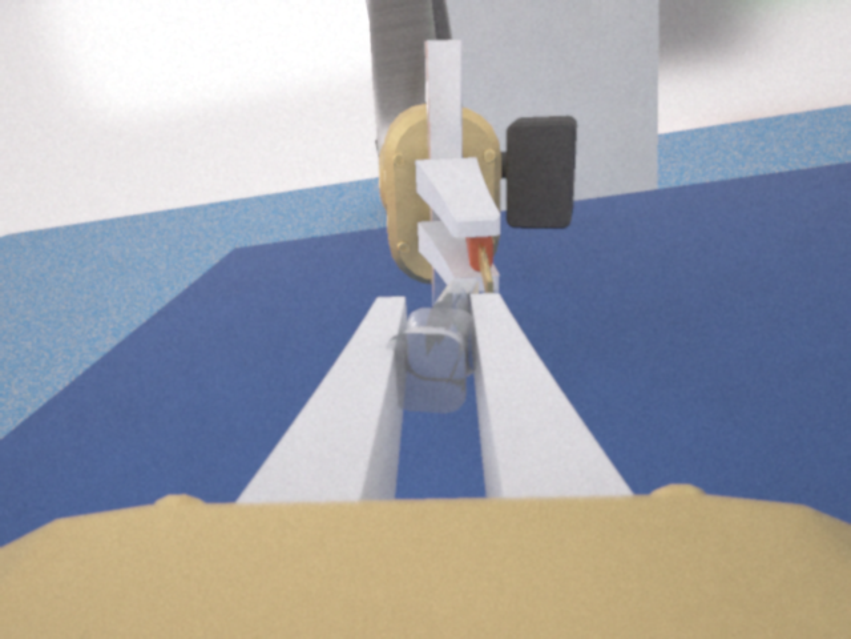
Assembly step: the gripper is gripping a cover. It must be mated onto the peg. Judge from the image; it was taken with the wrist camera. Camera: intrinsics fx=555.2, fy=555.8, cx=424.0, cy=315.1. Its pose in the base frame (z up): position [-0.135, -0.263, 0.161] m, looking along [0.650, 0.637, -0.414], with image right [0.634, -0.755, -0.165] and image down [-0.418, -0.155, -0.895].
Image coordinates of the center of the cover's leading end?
(465, 301)

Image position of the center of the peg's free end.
(490, 294)

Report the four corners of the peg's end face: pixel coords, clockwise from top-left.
(487, 281), (494, 281), (493, 306), (487, 306)

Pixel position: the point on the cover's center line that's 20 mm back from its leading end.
(450, 329)

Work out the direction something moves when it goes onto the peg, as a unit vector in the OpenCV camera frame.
[0.03, -0.39, 0.92]

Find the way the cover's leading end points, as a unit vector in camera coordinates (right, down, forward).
[0.22, -0.29, 0.93]

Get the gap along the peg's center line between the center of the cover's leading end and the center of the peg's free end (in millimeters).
2.3

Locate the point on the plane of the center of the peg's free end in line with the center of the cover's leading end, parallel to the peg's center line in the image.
(465, 297)

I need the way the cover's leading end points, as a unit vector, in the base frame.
[0.86, 0.47, -0.17]

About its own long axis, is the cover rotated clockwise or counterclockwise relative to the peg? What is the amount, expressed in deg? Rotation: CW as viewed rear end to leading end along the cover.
1 degree counterclockwise

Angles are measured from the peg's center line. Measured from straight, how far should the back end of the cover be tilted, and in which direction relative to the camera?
8°, away from the camera

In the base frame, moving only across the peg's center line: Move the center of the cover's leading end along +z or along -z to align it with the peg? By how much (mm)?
0.1 mm -z

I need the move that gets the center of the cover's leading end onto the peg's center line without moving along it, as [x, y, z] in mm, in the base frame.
[3.6, -4.4, -0.1]
